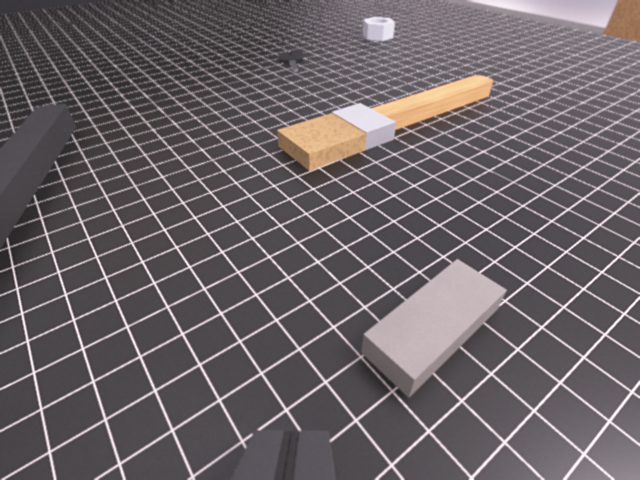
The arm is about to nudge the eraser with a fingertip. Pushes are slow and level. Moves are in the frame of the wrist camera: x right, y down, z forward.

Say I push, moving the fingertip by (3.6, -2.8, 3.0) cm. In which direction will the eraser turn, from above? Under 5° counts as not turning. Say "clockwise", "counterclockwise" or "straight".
clockwise
